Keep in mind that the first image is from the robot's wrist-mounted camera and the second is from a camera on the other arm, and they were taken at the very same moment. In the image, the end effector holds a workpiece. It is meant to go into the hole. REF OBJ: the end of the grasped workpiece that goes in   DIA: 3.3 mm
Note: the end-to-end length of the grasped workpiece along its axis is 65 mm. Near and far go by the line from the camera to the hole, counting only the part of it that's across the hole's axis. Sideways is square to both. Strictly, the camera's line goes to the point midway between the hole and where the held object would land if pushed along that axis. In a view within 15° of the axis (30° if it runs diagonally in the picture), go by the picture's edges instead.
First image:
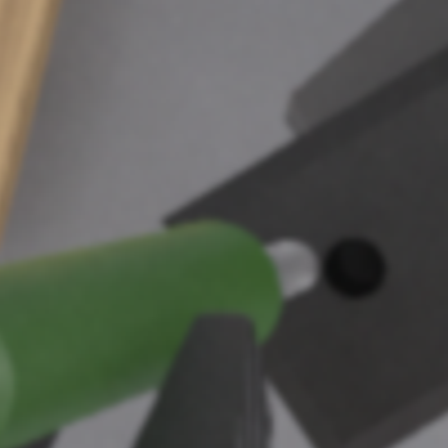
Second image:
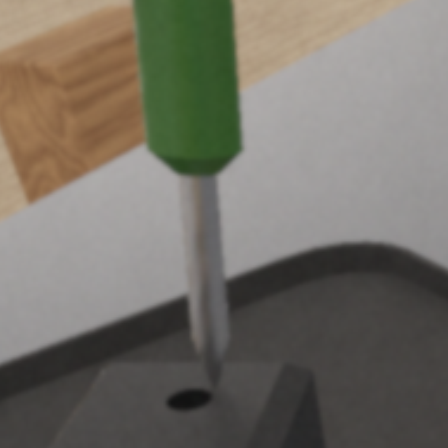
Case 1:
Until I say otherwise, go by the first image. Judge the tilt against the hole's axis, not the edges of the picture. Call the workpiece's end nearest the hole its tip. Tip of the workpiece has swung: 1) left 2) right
2

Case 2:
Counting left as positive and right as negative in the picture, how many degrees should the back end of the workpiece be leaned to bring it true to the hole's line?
-9°

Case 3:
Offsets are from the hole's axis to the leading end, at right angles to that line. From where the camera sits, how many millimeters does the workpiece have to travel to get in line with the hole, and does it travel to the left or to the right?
3 mm, to the right

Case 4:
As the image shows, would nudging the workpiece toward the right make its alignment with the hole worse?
No

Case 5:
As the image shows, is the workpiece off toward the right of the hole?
No
